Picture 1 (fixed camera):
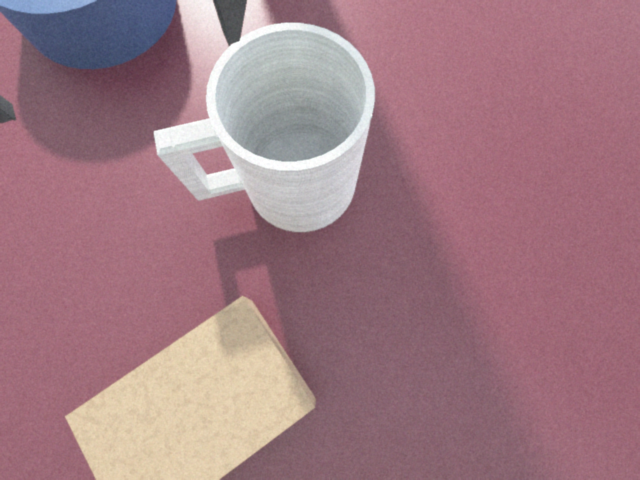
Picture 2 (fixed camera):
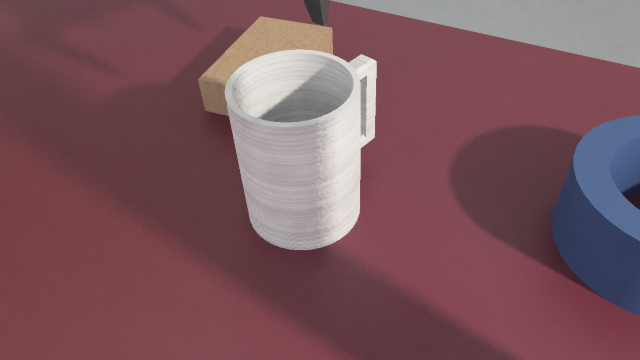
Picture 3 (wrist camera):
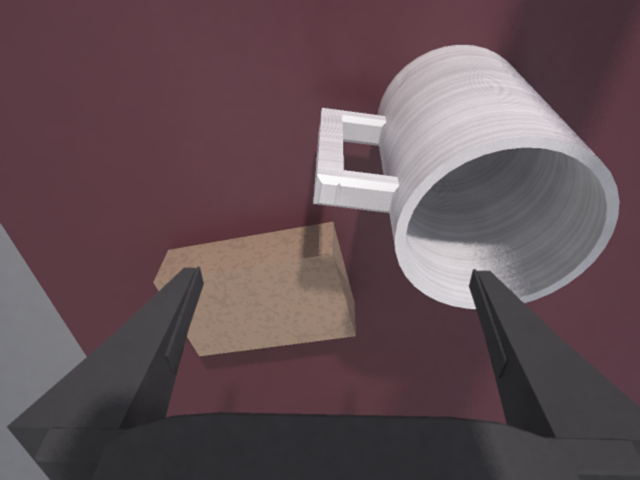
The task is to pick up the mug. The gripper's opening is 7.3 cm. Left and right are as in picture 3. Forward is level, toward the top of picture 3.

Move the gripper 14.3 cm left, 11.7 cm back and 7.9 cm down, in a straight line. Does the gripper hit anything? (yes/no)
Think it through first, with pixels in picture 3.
Path of the gripper's tip: (335, 276) to (82, 328)
Height above the table: 12.1 cm to 4.2 cm
Nothing is in the way.
Answer: no
